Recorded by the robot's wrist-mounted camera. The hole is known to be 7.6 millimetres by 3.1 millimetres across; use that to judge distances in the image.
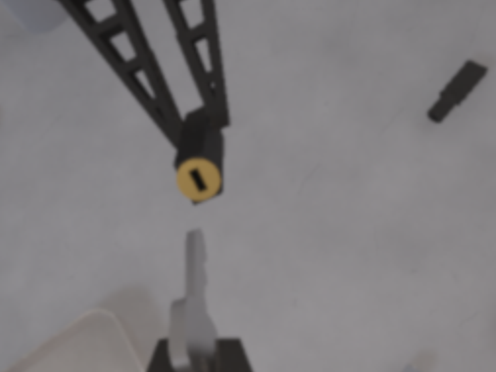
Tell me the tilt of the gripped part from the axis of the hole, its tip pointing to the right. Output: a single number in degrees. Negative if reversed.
-5
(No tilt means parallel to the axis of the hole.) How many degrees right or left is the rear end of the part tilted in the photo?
5° right.
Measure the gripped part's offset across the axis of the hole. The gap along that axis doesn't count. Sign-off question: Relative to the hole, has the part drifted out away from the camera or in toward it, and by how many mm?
Out away from the camera, 1.8 mm
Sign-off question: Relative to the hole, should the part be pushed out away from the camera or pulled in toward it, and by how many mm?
In toward the camera, 1.8 mm
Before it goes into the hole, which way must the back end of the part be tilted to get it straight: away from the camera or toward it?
The back end must be tilted 18° toward the camera.
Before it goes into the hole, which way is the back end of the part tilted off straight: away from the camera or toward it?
The back end is tilted 18° away from the camera.
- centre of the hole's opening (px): x=198, y=180
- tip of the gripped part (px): x=196, y=231
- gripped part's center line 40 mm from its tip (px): x=196, y=368
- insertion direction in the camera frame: [0.04, -0.56, 0.83]
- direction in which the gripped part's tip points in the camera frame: [-0.01, -0.79, 0.61]
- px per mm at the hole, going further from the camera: 3.2
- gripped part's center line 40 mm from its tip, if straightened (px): x=186, y=327
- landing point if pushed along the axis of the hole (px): x=201, y=186
